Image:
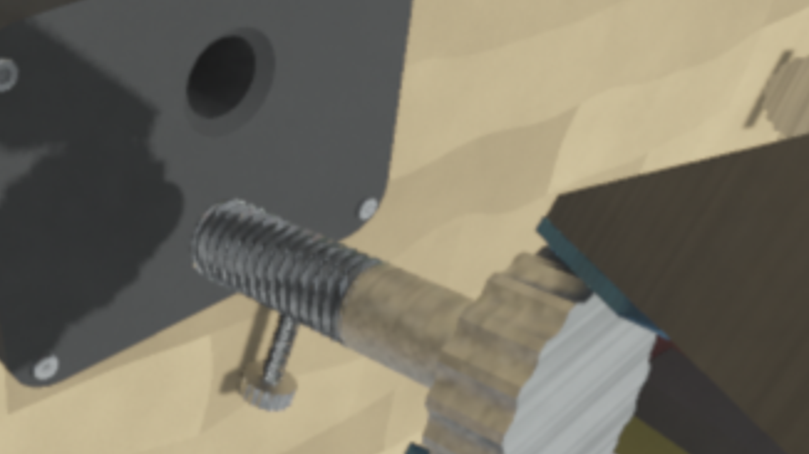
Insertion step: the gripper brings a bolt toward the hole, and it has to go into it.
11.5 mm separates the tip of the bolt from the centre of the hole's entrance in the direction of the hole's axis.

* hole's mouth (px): [230, 83]
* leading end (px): [219, 237]
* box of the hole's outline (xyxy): [195, 40, 264, 124]
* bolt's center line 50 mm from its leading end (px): [520, 375]
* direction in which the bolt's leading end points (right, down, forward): [-0.66, -0.37, 0.65]
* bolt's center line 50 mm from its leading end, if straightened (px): [488, 451]
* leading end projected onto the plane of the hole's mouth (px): [171, 199]
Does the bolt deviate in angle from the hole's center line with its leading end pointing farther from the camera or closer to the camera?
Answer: farther
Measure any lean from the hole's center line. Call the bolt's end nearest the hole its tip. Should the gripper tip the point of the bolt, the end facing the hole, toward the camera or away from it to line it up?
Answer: Toward the camera
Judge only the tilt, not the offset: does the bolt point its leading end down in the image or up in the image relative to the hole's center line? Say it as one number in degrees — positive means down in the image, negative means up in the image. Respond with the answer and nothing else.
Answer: +10.4
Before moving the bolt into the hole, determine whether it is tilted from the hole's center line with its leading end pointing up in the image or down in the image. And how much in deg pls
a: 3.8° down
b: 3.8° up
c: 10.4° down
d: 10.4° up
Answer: c
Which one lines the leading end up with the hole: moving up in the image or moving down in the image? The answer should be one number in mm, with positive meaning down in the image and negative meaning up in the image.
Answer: -18.4
